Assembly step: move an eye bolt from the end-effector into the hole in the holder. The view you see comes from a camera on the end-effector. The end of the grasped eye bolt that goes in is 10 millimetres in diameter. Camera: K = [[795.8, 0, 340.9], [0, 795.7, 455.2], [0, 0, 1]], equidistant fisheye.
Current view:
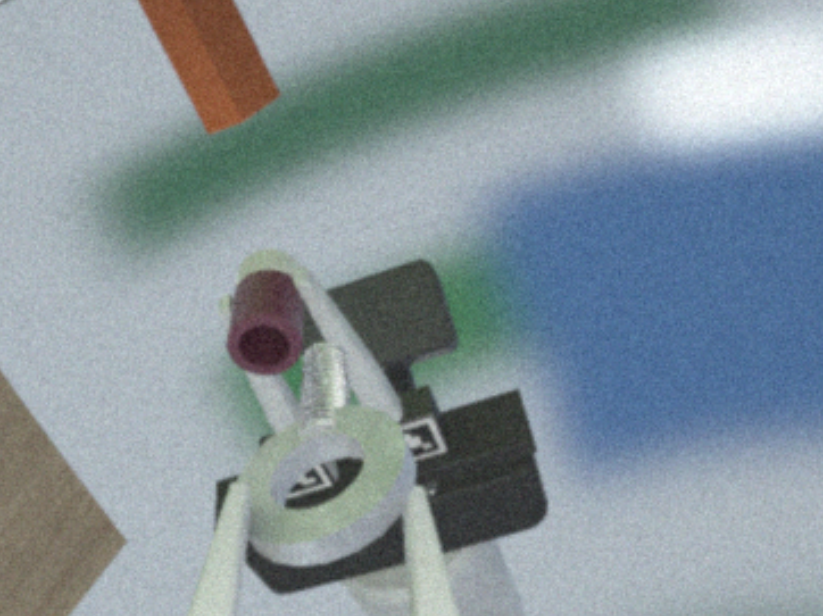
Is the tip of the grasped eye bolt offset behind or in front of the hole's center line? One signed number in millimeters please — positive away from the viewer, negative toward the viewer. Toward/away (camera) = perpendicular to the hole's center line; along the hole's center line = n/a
-1.7

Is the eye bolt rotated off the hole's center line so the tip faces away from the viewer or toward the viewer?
away
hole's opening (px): [264, 346]
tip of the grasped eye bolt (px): [326, 360]
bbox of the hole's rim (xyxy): [238, 325, 289, 367]
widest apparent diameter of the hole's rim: 51 px
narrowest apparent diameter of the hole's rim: 41 px
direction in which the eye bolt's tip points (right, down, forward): [0.00, -0.66, 0.75]
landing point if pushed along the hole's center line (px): [326, 342]
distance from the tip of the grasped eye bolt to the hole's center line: 13.5 mm
